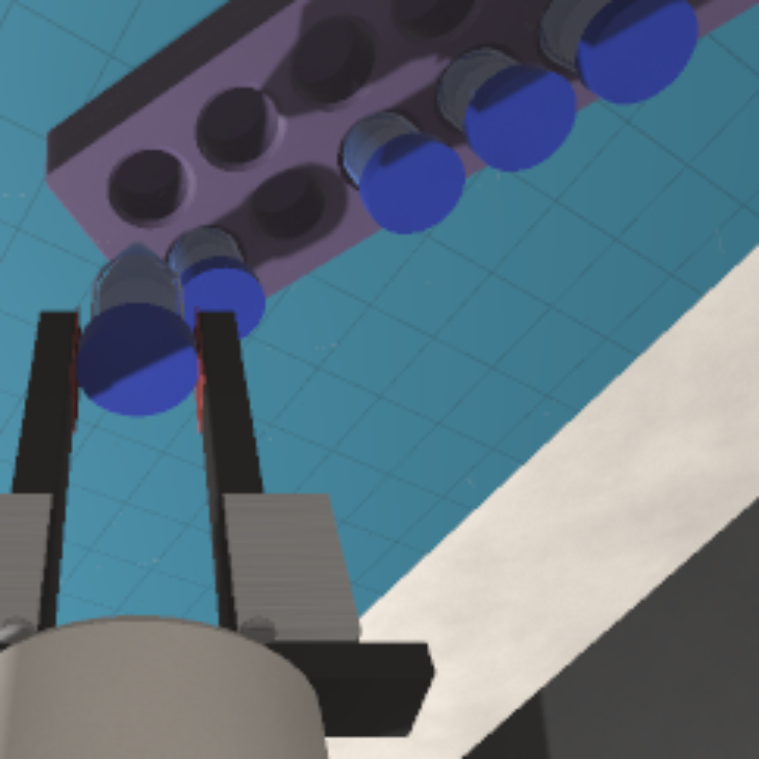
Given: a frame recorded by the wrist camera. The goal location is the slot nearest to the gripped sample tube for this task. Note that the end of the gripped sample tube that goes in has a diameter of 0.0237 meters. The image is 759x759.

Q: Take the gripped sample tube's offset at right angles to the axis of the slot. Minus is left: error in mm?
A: -8.1 mm

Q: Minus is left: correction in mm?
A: 8.1 mm

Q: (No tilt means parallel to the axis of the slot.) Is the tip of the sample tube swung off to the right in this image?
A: Yes.

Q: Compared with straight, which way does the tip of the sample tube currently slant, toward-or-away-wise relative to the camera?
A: Toward the camera
